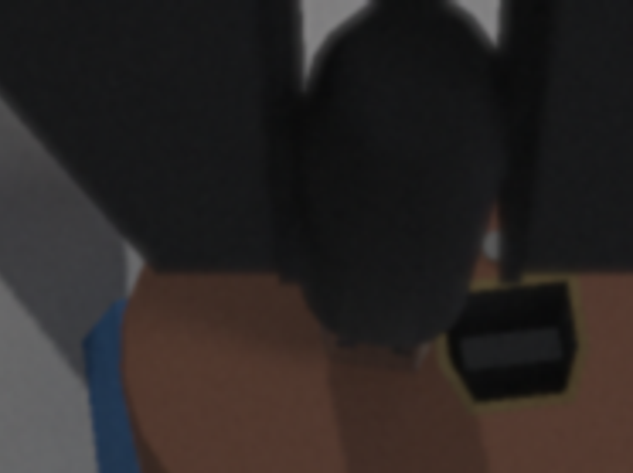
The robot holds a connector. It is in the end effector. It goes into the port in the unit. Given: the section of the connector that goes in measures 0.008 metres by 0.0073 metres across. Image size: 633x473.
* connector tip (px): [378, 311]
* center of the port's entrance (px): [512, 343]
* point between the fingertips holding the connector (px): [400, 174]
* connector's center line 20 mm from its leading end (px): [392, 220]
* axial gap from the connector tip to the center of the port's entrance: 2.2 mm
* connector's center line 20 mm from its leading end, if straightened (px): [384, 138]
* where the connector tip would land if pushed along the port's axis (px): [378, 327]

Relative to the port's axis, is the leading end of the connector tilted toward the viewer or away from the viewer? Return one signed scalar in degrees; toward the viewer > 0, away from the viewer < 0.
-13

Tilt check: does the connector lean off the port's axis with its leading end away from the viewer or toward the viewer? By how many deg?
13° away

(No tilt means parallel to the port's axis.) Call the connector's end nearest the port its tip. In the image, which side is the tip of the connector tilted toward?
Left

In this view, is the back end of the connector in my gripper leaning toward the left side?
No

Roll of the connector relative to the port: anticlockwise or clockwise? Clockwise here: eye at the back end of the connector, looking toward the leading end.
clockwise

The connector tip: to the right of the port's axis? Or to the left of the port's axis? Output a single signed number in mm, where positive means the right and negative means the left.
-8.8

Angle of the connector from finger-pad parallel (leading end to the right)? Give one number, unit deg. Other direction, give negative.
-3
